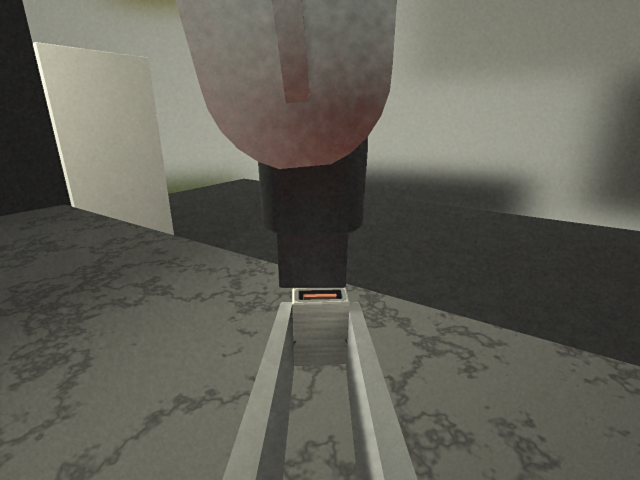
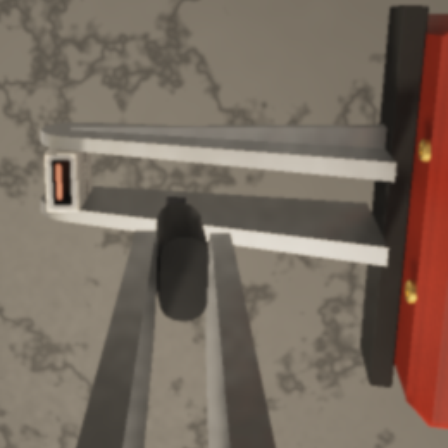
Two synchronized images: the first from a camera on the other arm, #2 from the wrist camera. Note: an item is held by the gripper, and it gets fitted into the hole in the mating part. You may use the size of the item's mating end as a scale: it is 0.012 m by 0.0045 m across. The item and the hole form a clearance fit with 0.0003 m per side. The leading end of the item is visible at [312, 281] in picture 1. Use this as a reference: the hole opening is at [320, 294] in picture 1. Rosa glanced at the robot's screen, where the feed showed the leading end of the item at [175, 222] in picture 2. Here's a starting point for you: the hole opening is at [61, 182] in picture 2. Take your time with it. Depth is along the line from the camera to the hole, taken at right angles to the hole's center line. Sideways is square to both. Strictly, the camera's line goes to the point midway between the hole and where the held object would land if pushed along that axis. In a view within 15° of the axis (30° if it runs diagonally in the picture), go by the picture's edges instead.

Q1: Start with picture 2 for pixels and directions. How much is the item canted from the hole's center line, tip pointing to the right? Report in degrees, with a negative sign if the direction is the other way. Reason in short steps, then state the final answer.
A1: Tip at [175, 222]
30 mm back along its center line: [183, 277]
If it were straight, that would be at [171, 277]
The difference has a component of 11.7 px to the right
At about 5.56 px/mm, that's 11.7 / 5.56 = 2.1 mm
Its rear end leans asin(2.1 / 30) = 4° that way, so its tip points to the left
Answer: -4
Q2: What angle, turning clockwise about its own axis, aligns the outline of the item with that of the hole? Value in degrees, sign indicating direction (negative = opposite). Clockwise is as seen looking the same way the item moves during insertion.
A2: -3
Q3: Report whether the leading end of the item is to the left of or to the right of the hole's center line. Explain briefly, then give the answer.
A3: Tip at [175, 222], hole at [61, 182]
Gap along the axis ≈ 22.4 mm
Pushed straight in, it lands at [177, 193]
Its miss has a component of 111.0 px to the right
Scale that way ≈ 3.78 px/mm
Offset = 111.0 / 3.78 = 29.4 mm
Answer: right
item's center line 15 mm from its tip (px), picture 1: [312, 206]
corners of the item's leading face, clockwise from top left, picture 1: [281, 274], [344, 274], [345, 288], [279, 288]
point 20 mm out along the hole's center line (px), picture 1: [320, 230]
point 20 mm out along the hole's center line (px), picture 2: [43, 205]
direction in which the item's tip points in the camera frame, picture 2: [-0.05, -0.14, 0.99]
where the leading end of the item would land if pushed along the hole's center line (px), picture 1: [312, 373]
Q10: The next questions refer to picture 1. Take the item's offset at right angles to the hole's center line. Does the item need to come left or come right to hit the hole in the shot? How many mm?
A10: Right, 1.8 mm
